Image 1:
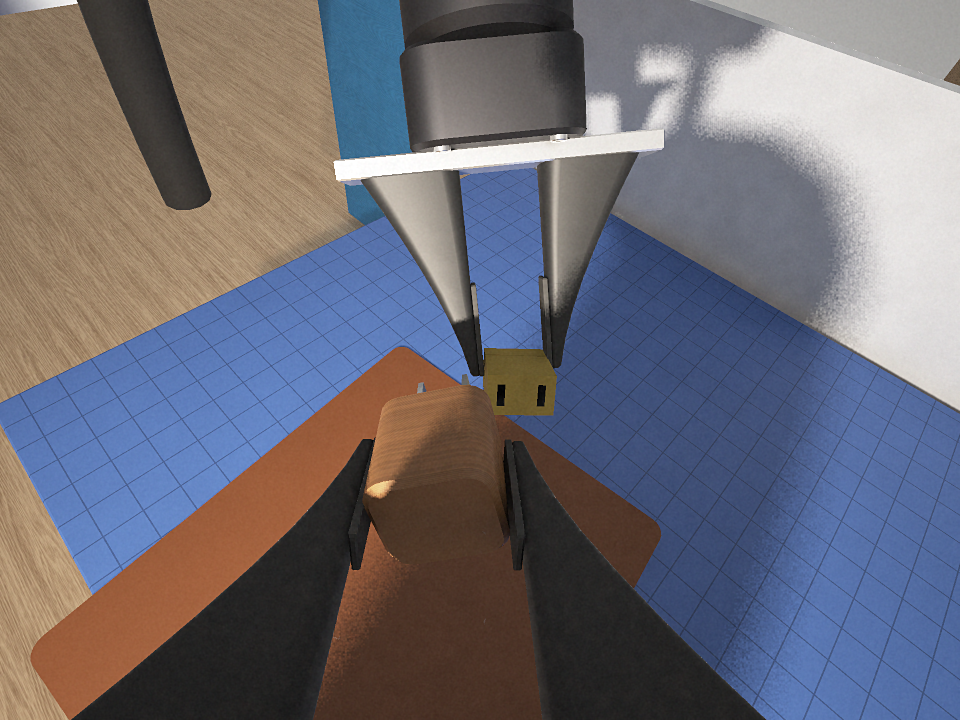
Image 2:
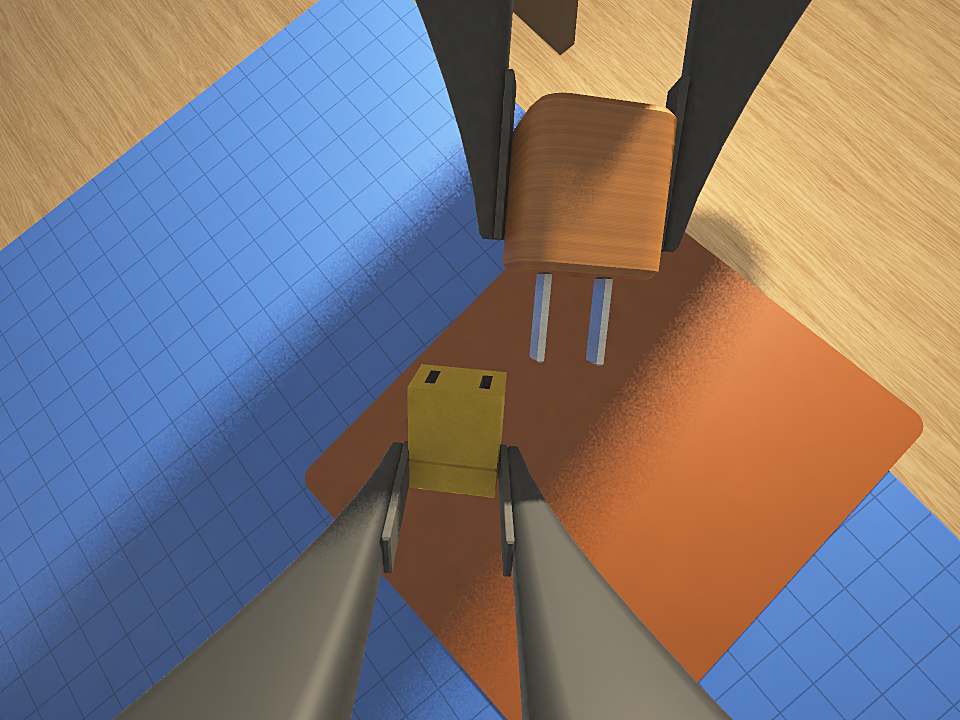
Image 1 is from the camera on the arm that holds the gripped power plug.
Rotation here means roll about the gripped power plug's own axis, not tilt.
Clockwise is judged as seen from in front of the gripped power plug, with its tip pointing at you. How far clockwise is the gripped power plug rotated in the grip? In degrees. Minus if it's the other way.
14

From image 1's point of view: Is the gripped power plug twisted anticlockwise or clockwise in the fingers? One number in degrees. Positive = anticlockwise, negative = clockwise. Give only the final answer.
14

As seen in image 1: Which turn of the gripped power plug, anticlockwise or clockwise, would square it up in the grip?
clockwise
